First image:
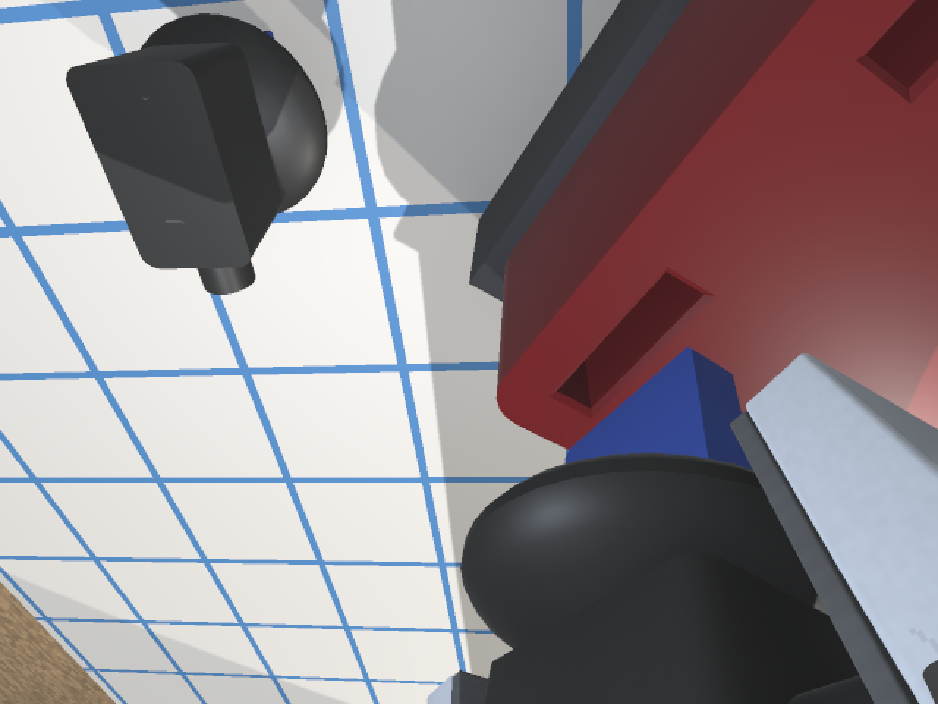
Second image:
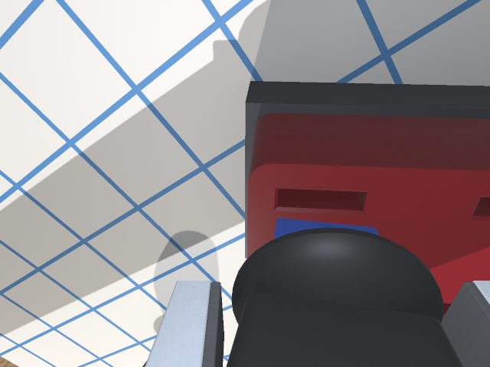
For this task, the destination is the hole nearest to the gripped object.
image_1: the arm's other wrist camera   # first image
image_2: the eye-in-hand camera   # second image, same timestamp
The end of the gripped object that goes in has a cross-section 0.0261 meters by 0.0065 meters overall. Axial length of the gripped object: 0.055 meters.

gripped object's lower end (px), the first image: (641, 412)
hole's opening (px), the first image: (626, 349)
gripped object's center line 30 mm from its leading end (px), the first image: (651, 624)
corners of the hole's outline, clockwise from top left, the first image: (667, 275), (705, 298), (591, 412), (556, 394)
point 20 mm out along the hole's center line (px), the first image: (645, 445)
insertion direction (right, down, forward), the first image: [0.08, -0.60, 0.79]
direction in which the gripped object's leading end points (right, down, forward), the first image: [0.18, -0.63, 0.75]
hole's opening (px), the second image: (321, 201)
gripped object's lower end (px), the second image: (324, 231)
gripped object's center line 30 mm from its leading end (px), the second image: (331, 325)
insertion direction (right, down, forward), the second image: [0.07, -0.53, 0.84]
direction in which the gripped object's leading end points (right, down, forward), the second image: [0.16, -0.47, 0.87]
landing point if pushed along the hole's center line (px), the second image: (318, 204)
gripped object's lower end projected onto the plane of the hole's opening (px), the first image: (629, 357)

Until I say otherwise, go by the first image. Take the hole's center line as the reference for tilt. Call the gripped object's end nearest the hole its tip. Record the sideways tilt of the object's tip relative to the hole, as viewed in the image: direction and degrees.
Right, 6.3°

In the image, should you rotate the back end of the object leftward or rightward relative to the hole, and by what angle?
Rightward, 6.3°

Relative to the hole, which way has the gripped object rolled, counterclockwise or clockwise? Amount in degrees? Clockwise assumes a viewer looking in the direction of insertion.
0.0 deg

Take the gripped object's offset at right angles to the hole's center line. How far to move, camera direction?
1.5 mm toward the camera.
